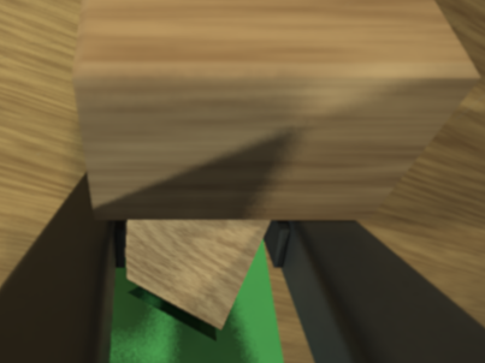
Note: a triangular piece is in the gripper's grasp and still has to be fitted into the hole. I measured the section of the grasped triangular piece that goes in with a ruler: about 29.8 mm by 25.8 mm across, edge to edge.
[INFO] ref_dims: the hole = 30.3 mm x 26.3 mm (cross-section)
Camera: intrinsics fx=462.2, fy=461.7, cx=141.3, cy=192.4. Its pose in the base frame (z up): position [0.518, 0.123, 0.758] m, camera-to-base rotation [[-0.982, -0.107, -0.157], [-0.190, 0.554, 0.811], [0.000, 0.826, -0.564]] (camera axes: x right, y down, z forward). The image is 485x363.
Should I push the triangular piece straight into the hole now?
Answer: Yes. It's lined up and straight, so guide it straight in.

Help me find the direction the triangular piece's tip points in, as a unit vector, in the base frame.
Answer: [-0.19, 0.98, 0.00]

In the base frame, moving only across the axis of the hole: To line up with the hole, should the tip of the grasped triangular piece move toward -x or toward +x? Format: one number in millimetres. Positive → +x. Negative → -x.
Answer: 0.0

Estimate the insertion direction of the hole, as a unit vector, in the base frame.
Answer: [-0.19, 0.98, 0.00]

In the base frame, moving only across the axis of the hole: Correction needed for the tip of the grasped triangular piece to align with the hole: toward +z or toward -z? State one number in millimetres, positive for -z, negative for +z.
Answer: 0.1

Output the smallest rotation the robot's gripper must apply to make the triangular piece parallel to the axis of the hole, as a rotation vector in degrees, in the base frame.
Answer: [0, 0, 0]

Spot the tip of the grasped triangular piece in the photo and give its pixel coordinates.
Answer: (186, 278)

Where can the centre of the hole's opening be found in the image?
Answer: (183, 292)

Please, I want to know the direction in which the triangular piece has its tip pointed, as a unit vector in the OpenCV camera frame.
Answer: [0.00, 0.56, 0.83]

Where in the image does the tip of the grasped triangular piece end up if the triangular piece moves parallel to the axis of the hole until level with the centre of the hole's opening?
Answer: (183, 292)
